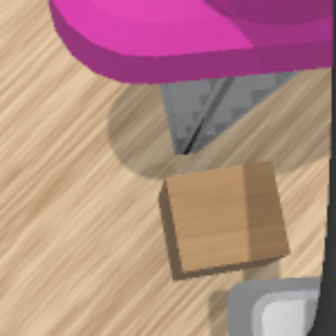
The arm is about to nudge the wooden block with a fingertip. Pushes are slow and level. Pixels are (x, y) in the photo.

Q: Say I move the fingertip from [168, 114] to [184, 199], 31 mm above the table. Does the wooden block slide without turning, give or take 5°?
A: No
